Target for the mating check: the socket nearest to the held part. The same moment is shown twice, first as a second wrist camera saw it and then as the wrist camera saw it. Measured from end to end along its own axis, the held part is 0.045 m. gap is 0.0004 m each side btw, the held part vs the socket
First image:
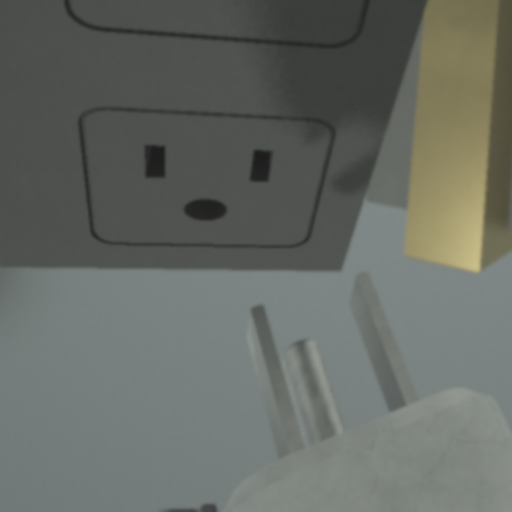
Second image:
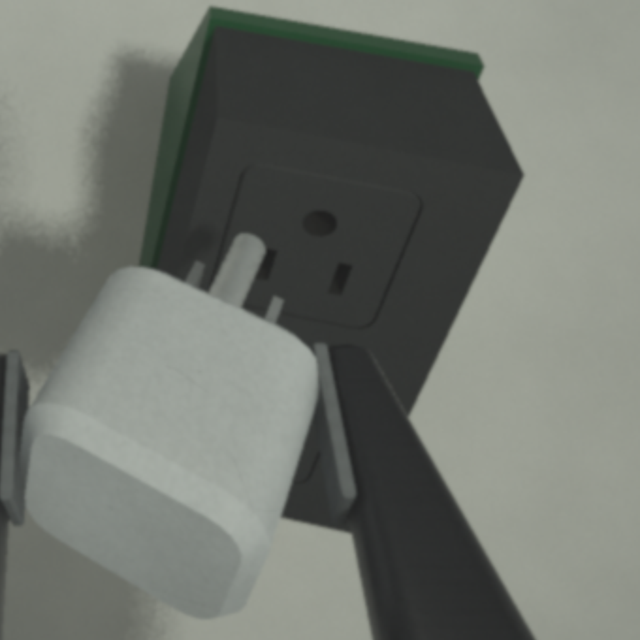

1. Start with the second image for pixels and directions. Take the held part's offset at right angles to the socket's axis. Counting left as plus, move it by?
-10.9 mm
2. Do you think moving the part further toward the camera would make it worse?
Yes
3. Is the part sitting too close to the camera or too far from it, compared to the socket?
Too close
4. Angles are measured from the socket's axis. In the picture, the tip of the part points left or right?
right
